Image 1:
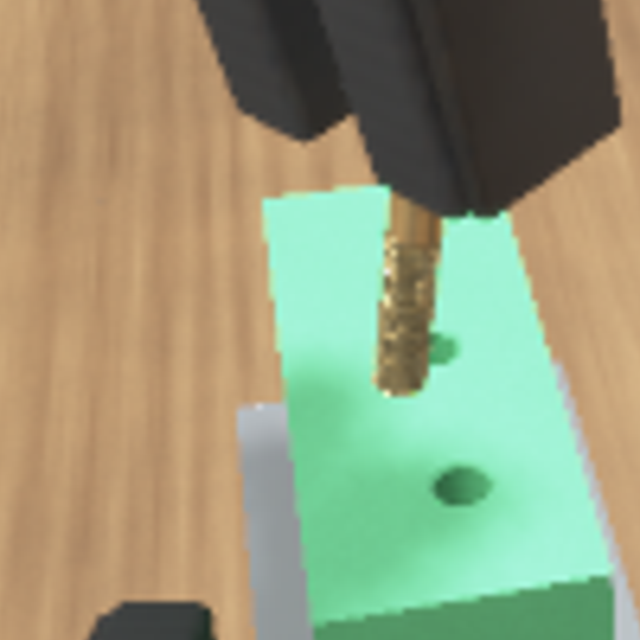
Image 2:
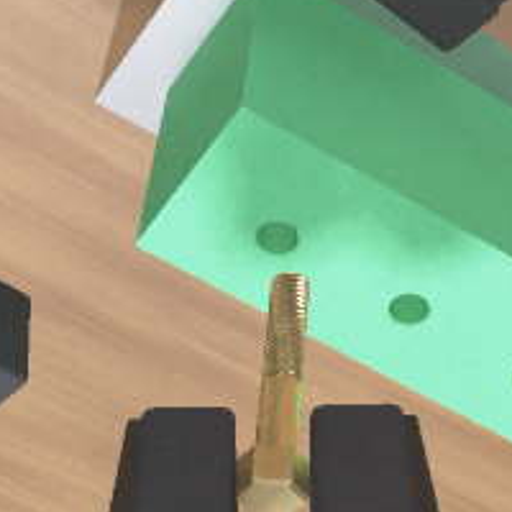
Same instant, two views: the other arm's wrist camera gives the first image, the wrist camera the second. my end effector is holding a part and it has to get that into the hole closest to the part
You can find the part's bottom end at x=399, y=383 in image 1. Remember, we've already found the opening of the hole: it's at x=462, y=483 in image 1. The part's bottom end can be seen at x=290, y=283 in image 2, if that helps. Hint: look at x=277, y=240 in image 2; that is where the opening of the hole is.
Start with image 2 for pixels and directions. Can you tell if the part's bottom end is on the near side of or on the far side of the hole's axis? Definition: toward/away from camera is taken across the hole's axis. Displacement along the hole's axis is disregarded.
Near side
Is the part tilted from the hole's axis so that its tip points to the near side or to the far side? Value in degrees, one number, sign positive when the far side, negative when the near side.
-12.4
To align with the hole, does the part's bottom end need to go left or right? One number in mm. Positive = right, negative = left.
-1.8
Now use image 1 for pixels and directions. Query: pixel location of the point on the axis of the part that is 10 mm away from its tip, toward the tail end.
x=411, y=262
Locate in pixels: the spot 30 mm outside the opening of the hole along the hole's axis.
x=429, y=149
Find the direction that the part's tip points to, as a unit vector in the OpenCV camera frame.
[-0.17, 0.84, 0.52]
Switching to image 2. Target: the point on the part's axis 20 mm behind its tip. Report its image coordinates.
x=274, y=457
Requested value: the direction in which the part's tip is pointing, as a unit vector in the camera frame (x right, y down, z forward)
[0.06, -0.76, 0.65]
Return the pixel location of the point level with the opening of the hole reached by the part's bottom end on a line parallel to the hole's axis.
x=296, y=217
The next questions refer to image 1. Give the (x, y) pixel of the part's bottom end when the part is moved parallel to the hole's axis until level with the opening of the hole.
x=412, y=490
